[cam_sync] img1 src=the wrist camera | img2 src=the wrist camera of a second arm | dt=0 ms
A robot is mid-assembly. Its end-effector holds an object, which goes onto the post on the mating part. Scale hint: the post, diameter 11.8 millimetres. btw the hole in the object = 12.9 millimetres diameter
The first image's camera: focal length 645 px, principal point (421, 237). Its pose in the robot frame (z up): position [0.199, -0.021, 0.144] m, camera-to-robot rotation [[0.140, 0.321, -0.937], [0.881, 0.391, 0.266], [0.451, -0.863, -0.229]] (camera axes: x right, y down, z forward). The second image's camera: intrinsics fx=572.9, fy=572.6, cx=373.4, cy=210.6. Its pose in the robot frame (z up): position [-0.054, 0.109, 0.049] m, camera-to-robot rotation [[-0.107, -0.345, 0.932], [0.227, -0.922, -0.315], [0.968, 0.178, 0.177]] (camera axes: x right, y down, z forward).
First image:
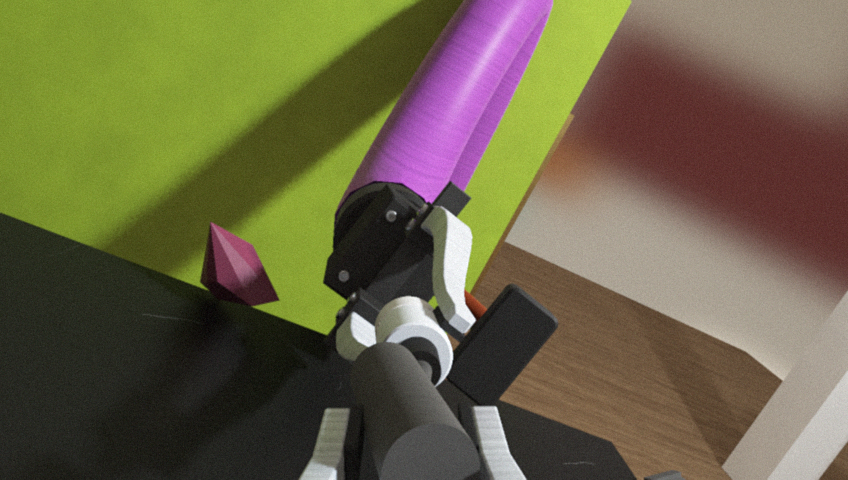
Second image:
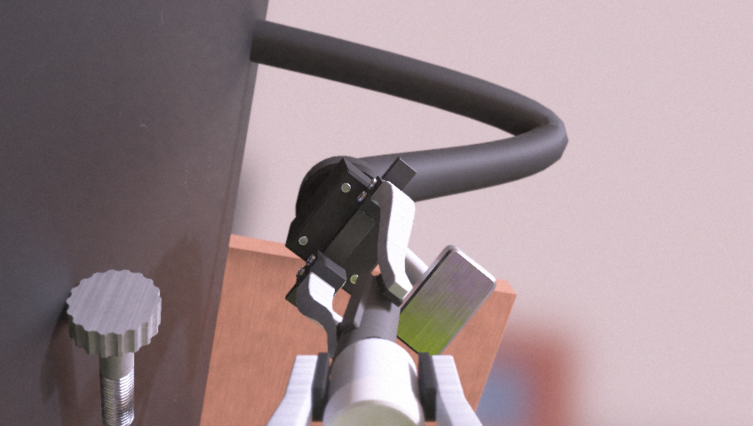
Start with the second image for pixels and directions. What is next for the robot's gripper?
Tilt the object's back end 6° to the left and 3° away from the viewer, pivoting on its leading end. Move the object 3 mm to the right and 9 mm toward the viewer. Then slide it straight on.
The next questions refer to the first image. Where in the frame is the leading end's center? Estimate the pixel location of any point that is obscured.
(384, 375)
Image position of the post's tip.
(422, 382)
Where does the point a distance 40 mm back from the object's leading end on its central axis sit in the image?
(419, 447)
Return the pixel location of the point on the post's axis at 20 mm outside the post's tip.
(433, 419)
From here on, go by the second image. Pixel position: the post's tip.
(373, 345)
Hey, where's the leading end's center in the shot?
(359, 373)
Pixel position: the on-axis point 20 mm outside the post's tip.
(373, 313)
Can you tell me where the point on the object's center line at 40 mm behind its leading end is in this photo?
(375, 308)
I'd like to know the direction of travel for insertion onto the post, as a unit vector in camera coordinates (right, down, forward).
[0.00, 0.22, -0.98]
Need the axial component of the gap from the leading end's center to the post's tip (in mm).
1 mm
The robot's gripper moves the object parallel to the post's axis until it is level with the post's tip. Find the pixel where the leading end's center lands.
(359, 375)
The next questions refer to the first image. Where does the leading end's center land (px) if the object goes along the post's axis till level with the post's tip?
(384, 373)
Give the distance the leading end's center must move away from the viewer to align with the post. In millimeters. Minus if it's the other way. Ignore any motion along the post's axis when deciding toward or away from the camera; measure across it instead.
4
